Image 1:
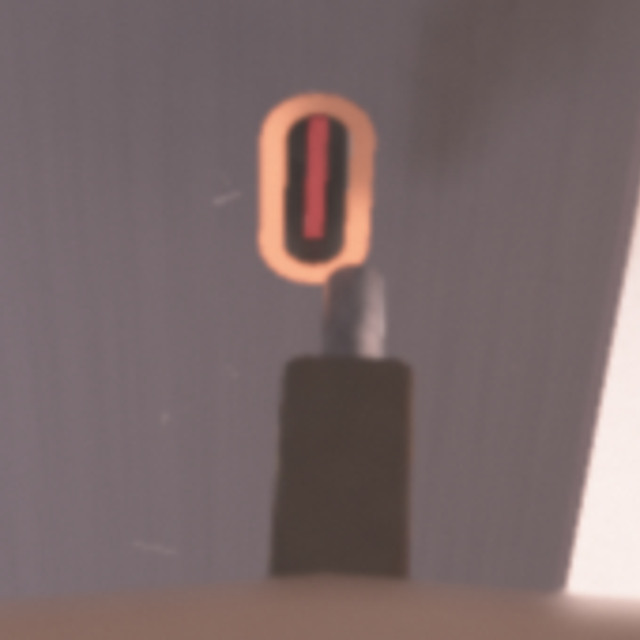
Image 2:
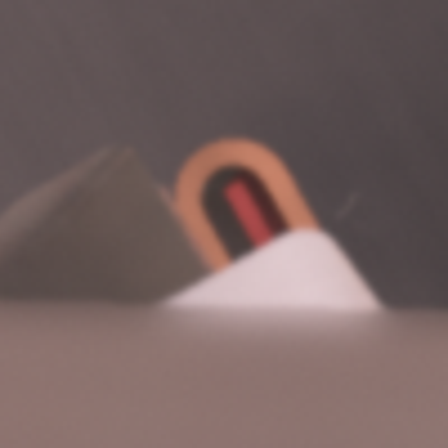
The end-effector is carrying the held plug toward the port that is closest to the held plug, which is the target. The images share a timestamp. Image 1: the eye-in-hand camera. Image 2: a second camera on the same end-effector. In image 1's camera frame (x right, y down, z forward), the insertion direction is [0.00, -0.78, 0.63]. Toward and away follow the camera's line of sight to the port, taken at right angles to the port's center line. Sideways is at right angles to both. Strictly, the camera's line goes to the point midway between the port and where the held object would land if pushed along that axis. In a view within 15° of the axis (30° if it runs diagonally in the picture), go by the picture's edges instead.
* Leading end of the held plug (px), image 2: [182, 275]
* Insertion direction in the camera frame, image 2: [0.18, -0.26, 0.95]
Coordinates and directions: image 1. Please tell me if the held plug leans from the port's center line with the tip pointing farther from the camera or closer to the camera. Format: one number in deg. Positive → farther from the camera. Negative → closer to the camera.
-1
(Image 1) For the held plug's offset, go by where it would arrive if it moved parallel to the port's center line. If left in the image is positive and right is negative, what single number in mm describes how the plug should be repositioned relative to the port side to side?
+2 mm
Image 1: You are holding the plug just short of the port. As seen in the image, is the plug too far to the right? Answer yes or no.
Yes
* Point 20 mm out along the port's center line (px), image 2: [192, 399]
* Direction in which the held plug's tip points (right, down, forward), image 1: [0.04, -0.79, 0.61]
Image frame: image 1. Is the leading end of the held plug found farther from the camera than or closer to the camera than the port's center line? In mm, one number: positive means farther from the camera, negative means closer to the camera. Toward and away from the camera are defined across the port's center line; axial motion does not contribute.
+2
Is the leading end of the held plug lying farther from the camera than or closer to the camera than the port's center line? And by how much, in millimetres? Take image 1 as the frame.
Farther, 2 mm
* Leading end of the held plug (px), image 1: [354, 331]
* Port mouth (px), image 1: [316, 191]
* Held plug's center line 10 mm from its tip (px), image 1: [345, 509]
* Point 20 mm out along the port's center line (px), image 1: [312, 537]
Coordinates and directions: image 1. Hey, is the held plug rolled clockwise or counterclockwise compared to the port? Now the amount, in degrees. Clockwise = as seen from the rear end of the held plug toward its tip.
Counterclockwise, 2 degrees
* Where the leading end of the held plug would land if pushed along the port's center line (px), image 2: [208, 236]
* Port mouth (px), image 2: [269, 261]
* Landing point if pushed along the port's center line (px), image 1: [353, 228]
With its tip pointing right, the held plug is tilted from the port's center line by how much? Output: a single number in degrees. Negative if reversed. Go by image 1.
+2
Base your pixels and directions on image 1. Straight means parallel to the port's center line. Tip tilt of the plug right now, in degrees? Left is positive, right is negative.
-2°
